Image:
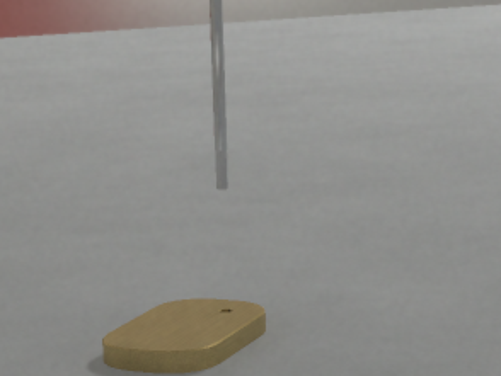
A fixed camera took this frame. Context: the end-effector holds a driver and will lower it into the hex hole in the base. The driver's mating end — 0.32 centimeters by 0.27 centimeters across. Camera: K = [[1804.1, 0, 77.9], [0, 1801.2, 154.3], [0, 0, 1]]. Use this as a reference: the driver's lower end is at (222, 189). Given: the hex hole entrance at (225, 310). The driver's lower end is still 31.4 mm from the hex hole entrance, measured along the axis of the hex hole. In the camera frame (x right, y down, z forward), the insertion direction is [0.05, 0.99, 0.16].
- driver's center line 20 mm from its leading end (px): (219, 110)
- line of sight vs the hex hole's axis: 76°
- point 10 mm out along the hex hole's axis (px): (224, 272)
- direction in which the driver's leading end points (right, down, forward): [0.05, 0.99, 0.14]
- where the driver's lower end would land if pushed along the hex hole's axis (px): (227, 310)

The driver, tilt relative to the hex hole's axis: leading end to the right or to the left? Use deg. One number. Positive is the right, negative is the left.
0

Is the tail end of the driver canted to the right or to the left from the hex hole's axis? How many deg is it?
0°

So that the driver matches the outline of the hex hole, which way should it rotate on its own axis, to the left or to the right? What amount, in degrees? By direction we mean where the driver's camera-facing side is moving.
Hard to tell from this view: probably between 65° left and 2° left. I'd look again from closer, or from another side.
